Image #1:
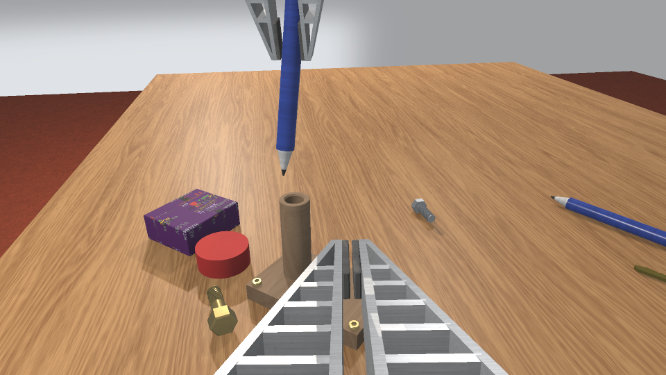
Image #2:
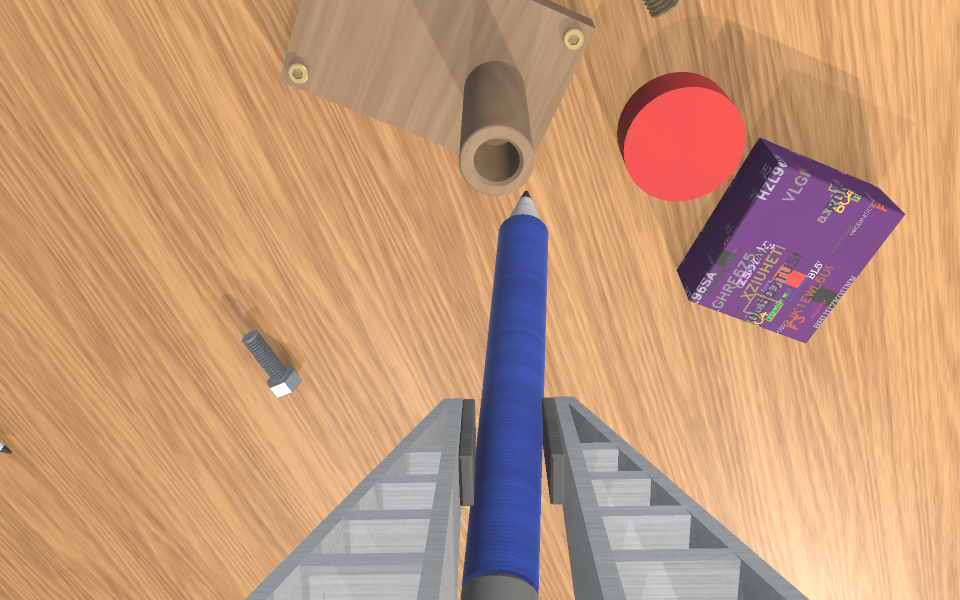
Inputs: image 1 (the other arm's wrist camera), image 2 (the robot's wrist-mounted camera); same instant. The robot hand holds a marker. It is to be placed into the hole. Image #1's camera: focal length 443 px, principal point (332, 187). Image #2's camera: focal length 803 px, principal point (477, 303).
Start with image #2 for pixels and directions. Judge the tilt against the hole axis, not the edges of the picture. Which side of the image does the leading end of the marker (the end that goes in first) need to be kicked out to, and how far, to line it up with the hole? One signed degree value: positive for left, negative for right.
5°
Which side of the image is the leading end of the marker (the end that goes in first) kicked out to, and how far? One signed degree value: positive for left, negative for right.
-5°
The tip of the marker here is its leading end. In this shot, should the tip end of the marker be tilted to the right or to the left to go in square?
It should be tilted to the left.
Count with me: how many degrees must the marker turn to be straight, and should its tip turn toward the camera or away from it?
9 degrees, away from the camera.
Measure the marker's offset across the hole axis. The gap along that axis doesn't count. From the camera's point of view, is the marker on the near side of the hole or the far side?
The far side.
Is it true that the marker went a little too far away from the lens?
Yes
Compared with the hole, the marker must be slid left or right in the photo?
Left
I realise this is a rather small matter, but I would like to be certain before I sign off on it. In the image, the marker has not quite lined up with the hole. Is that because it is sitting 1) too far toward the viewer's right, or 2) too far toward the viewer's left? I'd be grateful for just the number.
1
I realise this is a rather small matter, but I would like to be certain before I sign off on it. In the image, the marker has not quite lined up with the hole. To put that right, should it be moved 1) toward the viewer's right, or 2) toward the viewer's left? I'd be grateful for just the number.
2
